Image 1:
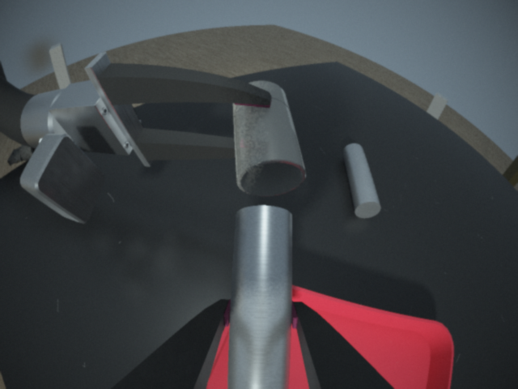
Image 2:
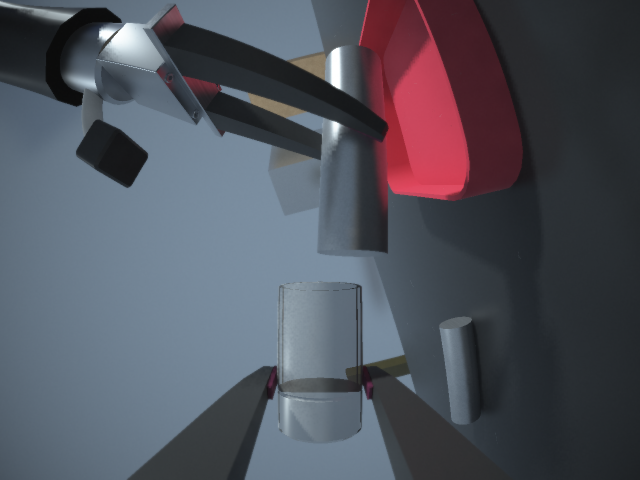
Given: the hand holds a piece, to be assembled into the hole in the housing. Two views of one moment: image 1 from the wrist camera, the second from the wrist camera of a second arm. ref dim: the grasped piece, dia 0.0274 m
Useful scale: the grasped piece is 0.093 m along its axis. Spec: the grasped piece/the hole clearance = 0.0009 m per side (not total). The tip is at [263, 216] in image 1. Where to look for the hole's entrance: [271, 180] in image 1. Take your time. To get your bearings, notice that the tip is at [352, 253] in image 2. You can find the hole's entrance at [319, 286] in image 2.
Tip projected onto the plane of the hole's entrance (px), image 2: [353, 285]
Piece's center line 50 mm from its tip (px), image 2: [354, 136]
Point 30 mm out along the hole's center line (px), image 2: [319, 214]
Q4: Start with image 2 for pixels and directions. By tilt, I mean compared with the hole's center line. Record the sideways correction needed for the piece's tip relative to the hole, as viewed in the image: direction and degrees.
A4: Right, 3°
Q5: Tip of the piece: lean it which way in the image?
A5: Right
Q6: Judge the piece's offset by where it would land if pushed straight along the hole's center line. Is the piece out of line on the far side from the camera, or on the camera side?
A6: On the camera side, 4.2 mm.
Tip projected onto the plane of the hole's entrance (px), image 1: [261, 194]
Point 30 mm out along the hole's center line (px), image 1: [280, 242]
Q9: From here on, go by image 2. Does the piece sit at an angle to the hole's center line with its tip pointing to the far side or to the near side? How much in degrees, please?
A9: Far side, 8°
